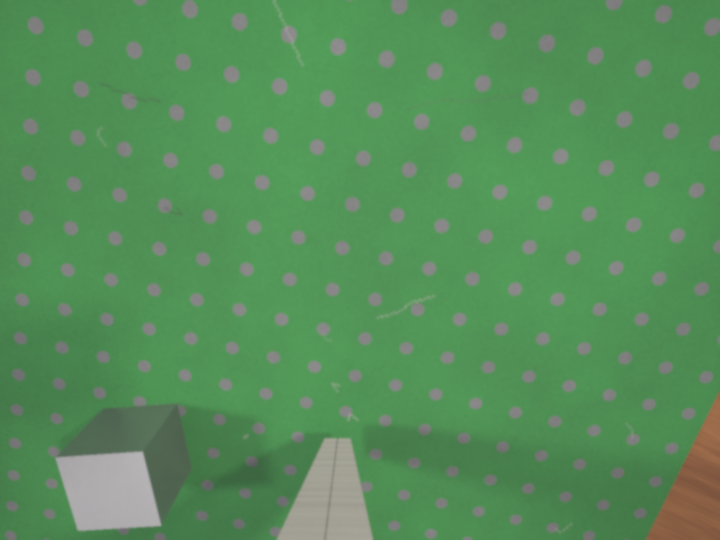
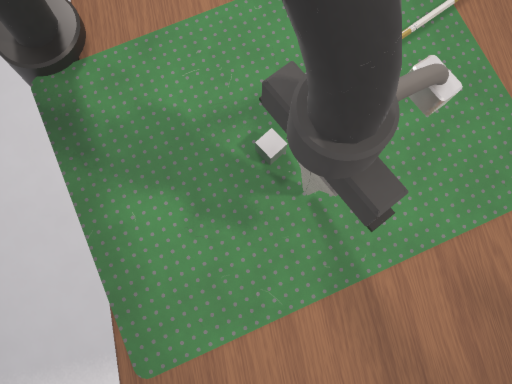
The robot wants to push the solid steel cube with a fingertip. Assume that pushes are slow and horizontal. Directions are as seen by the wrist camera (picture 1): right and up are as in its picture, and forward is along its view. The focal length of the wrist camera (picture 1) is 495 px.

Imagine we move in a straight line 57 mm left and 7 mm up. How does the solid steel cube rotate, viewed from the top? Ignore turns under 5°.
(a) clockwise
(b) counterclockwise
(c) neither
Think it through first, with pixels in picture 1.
The push goes from (338, 451) to (129, 426).
In picture 1, it goes mostly left.
The center of mass is at (130, 463). Projected to the push's height, it's at (134, 457).
The push's line passes above the center of mass.
Pushing left, above the center of mass, turns it counterclockwise.
Answer: b

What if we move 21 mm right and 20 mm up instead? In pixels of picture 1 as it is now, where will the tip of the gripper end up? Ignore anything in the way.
(414, 377)

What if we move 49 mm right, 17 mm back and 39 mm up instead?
(541, 312)
